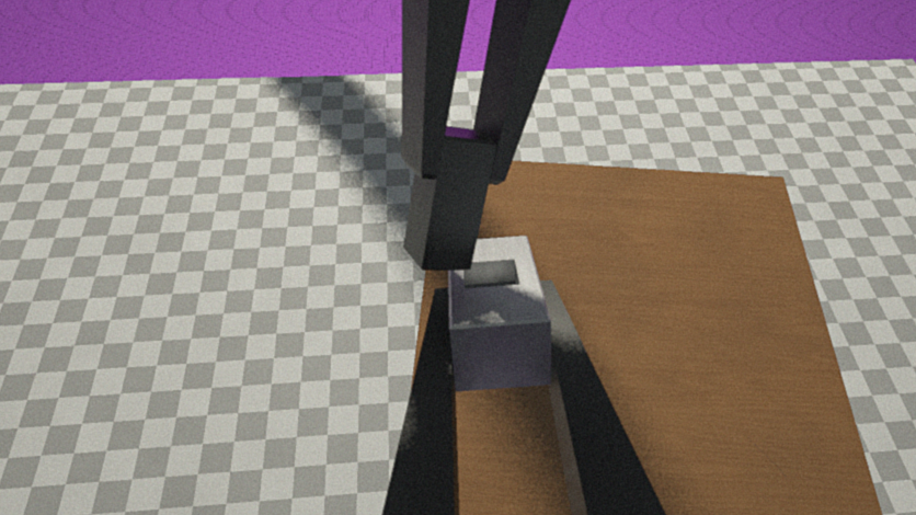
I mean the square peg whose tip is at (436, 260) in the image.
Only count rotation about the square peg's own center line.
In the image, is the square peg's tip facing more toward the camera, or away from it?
away
